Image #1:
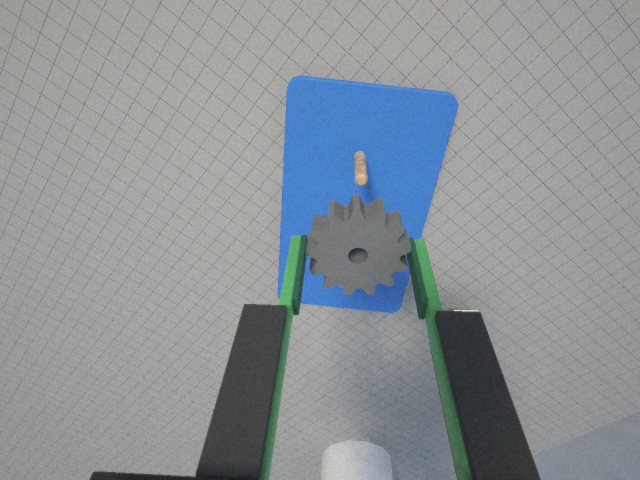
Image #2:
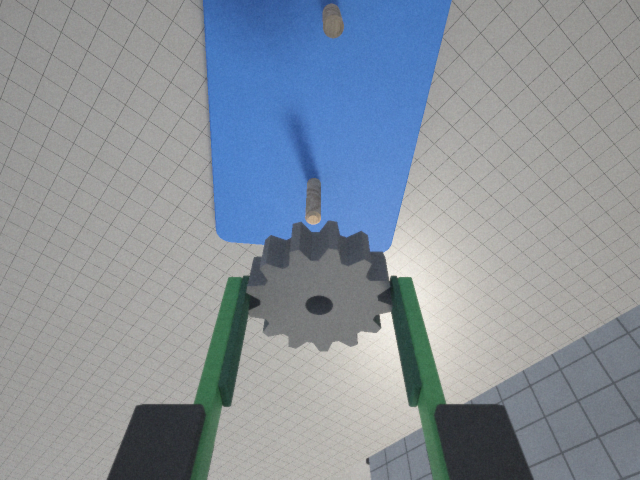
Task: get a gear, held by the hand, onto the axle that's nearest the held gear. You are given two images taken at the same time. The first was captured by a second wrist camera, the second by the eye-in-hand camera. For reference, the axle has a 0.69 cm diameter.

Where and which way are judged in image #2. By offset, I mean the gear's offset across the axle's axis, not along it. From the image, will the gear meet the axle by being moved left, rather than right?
Yes
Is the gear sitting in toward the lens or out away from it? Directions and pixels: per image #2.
in
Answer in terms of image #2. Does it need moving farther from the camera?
Yes.
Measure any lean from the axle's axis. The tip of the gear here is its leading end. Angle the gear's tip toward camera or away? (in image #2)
away
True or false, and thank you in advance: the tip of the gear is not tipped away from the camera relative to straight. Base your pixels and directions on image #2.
True
